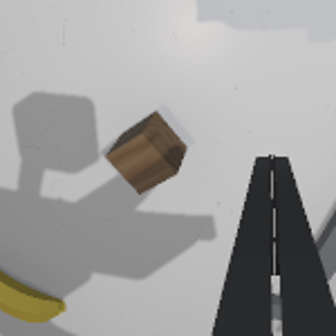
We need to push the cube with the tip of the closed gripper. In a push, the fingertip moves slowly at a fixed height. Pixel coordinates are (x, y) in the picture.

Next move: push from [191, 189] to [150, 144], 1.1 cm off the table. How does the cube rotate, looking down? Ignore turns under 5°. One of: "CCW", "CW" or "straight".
CCW
